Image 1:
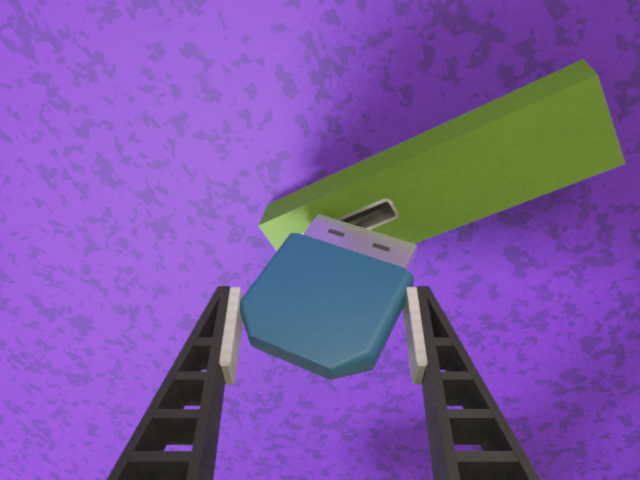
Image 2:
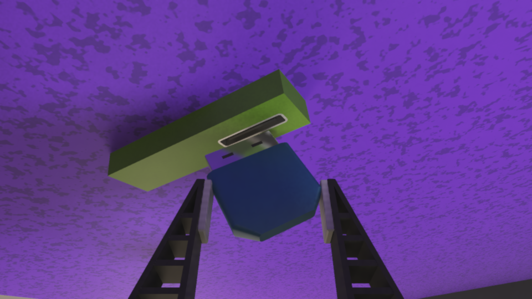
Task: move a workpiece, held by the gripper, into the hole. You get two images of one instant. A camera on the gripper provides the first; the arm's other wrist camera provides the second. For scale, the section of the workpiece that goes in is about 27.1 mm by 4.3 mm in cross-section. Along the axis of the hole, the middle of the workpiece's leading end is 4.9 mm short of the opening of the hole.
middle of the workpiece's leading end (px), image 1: (365, 234)
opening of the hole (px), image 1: (344, 228)
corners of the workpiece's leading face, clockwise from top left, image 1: (317, 212), (417, 244), (416, 256), (318, 224)
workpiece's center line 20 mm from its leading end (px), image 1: (330, 290)
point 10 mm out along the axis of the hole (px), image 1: (340, 249)
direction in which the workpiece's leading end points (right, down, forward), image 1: [0.45, -0.66, 0.60]
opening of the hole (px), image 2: (251, 131)
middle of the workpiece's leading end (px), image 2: (238, 145)
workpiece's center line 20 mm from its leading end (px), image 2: (261, 182)
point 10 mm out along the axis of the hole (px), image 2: (254, 153)
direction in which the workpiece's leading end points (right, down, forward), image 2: [-0.45, -0.65, 0.62]
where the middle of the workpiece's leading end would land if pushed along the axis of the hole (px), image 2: (237, 135)
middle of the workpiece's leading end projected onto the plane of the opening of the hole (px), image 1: (366, 223)
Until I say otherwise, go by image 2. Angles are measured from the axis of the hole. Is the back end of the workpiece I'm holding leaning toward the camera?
Yes.
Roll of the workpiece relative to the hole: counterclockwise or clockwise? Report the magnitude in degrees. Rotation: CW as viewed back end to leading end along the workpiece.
31 degrees clockwise
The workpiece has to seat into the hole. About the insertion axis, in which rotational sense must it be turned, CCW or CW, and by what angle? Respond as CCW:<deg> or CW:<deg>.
CCW:31
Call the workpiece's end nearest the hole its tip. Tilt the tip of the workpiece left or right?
Right
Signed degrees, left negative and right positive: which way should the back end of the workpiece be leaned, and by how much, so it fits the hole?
-20°
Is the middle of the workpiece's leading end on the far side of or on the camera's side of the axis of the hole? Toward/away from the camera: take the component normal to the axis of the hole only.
far side
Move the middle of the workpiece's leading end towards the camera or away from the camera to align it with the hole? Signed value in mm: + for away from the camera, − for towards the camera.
-1.8
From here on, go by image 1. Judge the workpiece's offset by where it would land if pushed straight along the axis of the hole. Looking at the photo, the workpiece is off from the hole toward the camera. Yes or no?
Yes
